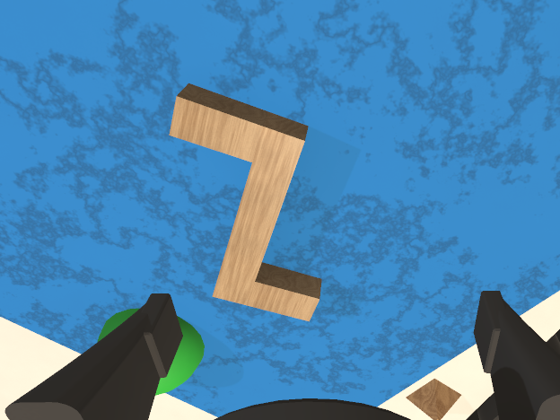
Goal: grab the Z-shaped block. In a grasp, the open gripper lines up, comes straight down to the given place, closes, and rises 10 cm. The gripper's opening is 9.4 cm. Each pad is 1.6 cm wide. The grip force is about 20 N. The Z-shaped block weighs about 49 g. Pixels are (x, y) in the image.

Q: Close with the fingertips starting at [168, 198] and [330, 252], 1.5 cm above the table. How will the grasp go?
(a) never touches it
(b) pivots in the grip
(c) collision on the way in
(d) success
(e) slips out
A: d
